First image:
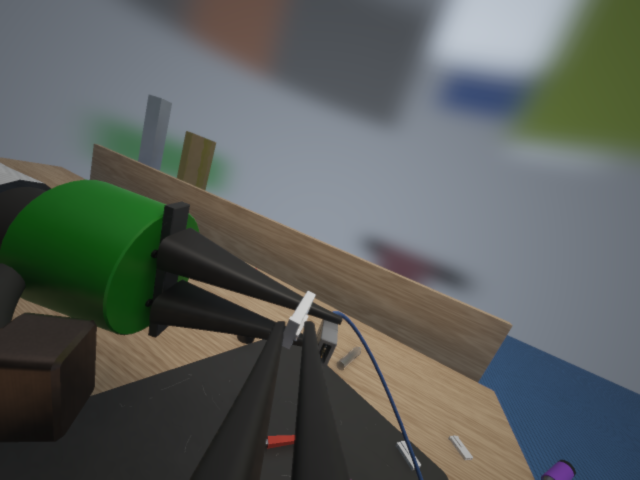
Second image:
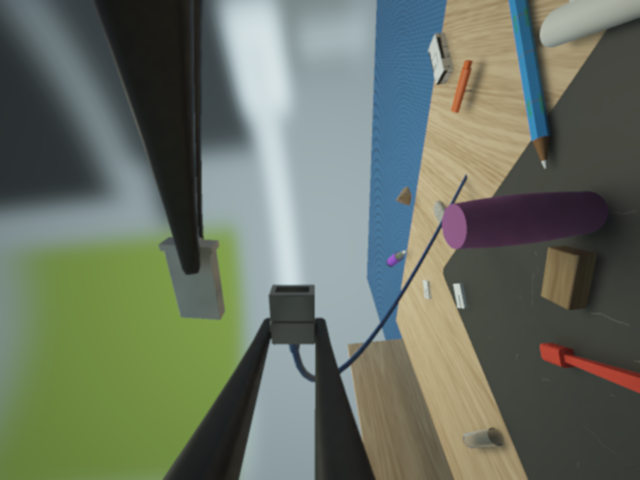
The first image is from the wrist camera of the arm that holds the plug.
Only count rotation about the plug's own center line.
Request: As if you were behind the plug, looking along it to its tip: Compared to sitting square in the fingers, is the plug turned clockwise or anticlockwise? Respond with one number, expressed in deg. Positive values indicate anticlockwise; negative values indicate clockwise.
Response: -21
